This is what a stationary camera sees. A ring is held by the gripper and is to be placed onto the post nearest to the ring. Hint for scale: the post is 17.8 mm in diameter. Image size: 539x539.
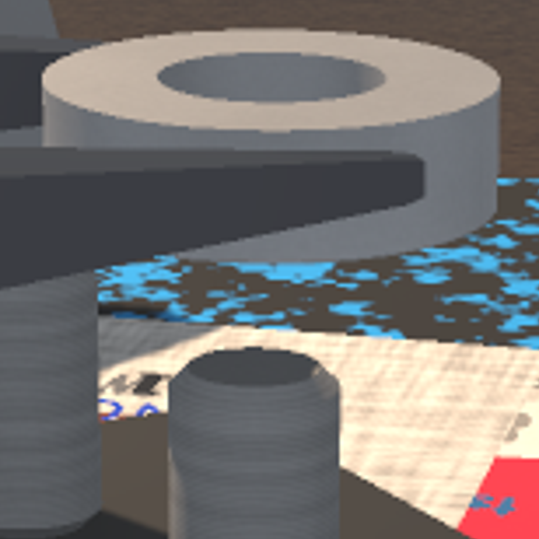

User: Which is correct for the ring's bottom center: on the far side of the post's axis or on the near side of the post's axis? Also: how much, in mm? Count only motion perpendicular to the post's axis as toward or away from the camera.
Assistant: far side, 14 mm

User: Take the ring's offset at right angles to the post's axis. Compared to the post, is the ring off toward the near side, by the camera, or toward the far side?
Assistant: Toward the far side, 14 mm.

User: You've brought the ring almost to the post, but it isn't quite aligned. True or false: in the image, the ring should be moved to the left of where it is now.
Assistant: True

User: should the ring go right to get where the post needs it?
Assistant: no

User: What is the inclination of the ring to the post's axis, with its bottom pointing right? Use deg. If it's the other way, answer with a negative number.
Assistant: 0

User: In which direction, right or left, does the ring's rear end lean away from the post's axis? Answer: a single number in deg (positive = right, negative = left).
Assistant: 0
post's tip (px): (254, 366)
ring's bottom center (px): (273, 202)
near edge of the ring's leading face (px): (273, 265)
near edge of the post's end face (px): (254, 386)
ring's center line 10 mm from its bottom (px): (272, 109)
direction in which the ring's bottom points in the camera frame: [-0.02, 0.92, 0.40]
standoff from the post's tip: 14 mm
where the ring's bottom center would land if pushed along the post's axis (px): (273, 327)
